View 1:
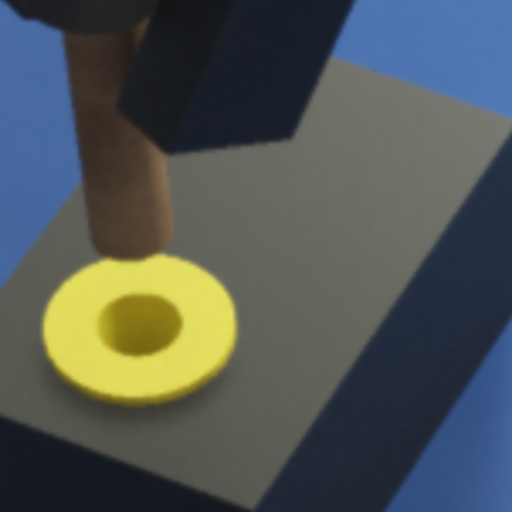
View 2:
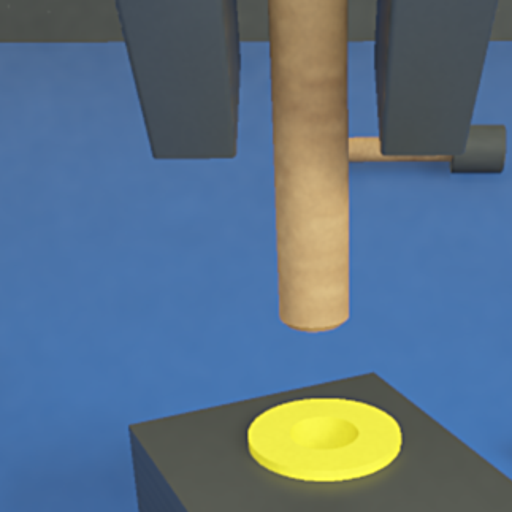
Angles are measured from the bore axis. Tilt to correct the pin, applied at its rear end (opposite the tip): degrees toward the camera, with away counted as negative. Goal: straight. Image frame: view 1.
-2°
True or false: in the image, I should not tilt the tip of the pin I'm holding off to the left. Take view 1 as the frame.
False
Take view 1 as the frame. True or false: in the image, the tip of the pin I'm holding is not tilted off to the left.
True
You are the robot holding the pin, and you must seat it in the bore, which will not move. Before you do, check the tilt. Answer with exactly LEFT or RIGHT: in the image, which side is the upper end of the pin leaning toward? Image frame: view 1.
LEFT
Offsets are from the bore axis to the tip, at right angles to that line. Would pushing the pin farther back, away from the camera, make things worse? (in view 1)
No
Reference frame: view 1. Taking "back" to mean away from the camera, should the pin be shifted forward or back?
back
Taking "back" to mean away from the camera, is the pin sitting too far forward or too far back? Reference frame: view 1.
too far forward
